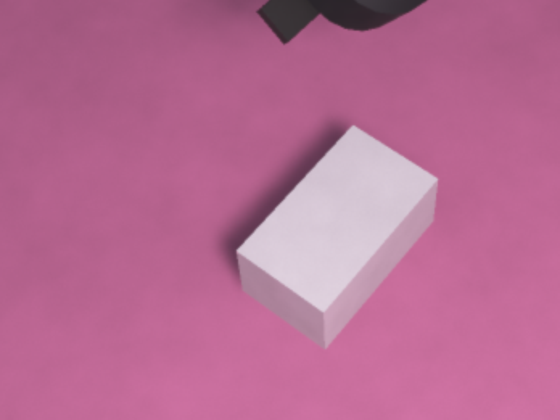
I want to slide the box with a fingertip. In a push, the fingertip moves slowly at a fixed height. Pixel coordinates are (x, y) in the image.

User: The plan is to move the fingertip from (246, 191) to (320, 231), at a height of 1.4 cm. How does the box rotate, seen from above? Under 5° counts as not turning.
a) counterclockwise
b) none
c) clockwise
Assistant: b

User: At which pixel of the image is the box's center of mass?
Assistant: (339, 235)

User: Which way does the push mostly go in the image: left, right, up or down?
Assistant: right
